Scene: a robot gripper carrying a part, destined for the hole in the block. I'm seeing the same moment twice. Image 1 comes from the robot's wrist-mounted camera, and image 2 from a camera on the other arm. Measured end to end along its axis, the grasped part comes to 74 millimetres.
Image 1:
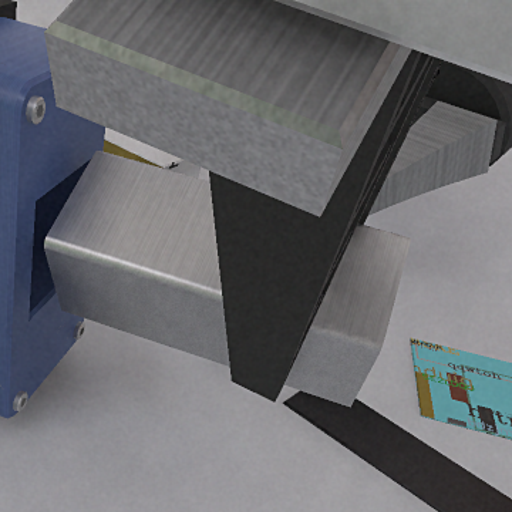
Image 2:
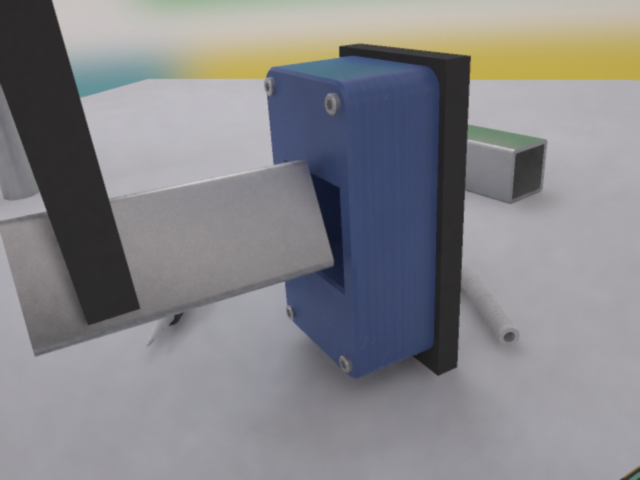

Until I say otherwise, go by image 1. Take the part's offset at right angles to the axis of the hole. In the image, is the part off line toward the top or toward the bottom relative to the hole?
Toward the top
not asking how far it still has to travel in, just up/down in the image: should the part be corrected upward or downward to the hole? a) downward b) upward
a
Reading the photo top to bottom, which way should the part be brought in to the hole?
Toward the bottom
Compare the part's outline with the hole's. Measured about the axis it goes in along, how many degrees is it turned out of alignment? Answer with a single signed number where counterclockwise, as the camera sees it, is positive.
+26.2 degrees
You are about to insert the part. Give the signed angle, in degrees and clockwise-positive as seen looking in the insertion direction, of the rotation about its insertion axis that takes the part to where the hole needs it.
+26.2°
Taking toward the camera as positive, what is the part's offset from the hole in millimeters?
1.7 mm
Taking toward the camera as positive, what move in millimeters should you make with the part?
-1.7 mm
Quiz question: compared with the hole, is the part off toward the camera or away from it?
Toward it
